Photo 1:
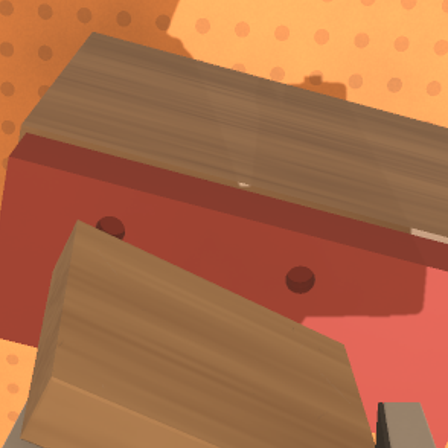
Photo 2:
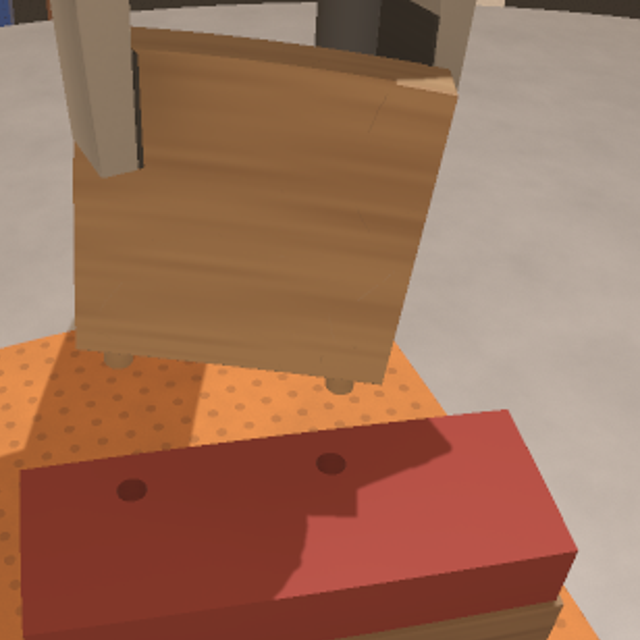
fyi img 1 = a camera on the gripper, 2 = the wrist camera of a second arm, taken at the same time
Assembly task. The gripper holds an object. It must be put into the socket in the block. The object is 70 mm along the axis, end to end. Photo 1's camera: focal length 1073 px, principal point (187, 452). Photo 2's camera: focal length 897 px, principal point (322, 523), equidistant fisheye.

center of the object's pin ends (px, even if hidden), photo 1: (200, 293)
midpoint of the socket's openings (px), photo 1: (205, 255)
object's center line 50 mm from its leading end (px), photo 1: (210, 418)
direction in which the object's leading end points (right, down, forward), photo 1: [-0.02, -0.55, 0.83]
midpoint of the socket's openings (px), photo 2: (232, 476)
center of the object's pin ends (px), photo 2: (228, 373)
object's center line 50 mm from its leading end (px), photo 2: (255, 155)
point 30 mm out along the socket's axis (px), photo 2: (230, 376)
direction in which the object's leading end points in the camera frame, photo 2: [-0.16, 0.65, 0.75]
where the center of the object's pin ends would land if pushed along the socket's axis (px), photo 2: (230, 467)
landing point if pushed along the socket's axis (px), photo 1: (209, 244)

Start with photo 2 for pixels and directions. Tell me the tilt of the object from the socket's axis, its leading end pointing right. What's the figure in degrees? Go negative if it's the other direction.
-6

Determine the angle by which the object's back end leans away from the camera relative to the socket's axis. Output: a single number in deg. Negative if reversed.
+1

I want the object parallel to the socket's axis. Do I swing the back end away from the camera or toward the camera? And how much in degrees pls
toward, 1°

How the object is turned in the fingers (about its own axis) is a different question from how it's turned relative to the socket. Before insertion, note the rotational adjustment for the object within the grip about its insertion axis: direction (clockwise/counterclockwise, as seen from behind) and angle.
Counterclockwise, 29°

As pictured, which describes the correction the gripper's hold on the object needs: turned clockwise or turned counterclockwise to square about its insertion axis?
It needs to be turned counterclockwise.

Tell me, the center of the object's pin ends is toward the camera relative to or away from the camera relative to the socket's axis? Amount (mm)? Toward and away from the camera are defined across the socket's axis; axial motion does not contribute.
away, 2.8 mm

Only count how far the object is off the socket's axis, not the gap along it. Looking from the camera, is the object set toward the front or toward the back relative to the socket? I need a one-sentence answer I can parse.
It is set toward the back.

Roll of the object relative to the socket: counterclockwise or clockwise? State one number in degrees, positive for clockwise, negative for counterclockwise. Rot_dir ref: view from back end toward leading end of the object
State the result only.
+14

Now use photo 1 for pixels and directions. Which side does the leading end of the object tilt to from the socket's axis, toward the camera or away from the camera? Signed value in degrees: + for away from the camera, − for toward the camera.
0
